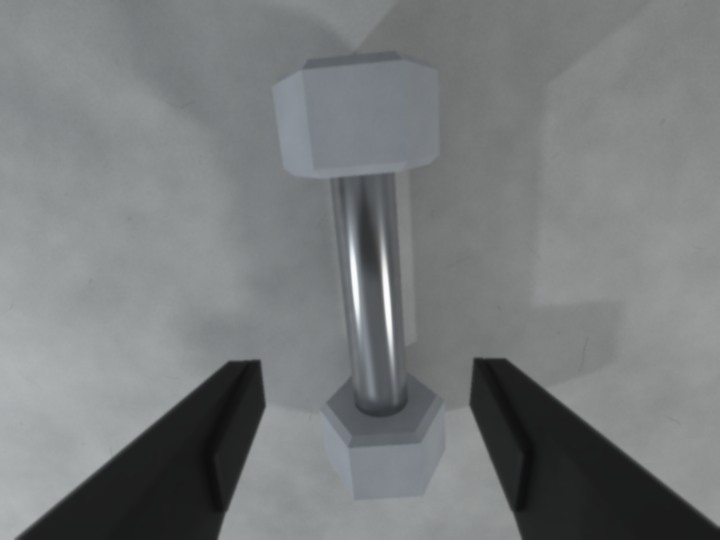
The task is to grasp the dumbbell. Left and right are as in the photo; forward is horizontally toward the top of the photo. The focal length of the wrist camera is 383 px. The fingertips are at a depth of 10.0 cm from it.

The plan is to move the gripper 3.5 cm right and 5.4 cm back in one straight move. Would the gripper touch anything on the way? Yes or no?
No
